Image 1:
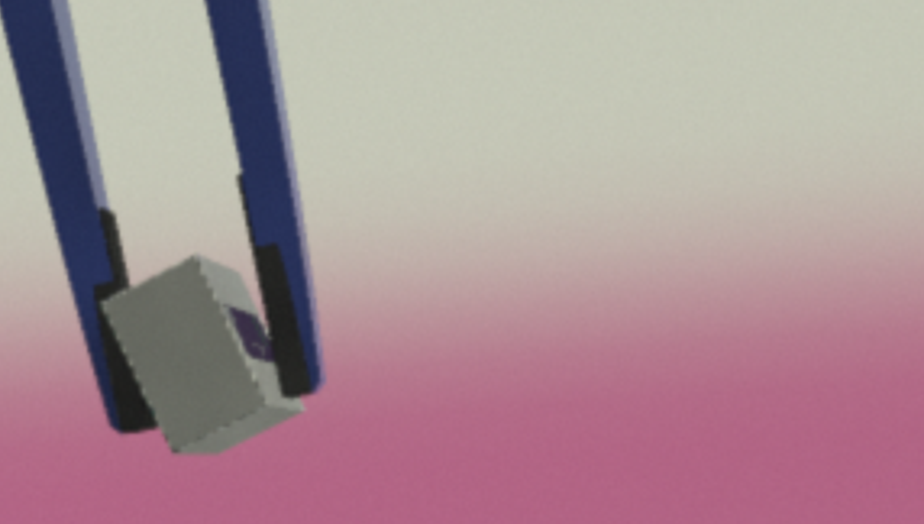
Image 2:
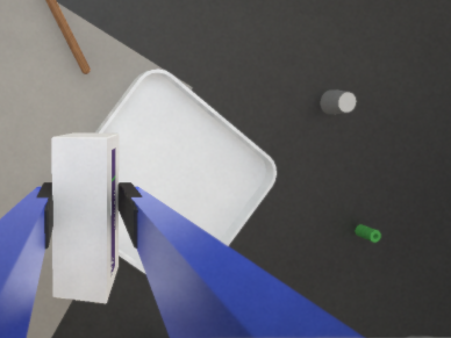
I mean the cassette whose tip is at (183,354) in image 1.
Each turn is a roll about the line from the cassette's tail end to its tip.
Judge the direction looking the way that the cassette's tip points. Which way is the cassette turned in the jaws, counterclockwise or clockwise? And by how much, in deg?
clockwise, 14°

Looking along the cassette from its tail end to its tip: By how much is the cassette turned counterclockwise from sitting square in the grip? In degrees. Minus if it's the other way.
-14

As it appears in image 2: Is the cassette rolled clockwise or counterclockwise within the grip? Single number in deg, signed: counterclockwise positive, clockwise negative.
-14
